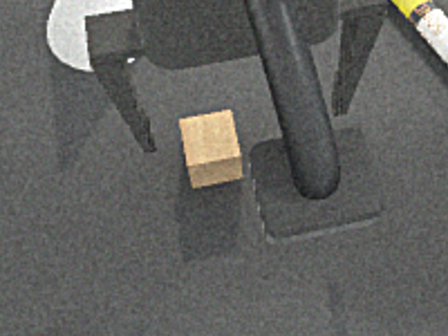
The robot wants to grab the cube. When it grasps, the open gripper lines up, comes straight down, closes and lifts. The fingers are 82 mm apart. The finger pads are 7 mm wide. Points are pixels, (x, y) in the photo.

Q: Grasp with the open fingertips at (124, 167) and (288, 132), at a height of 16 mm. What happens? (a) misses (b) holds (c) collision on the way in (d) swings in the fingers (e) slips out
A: b
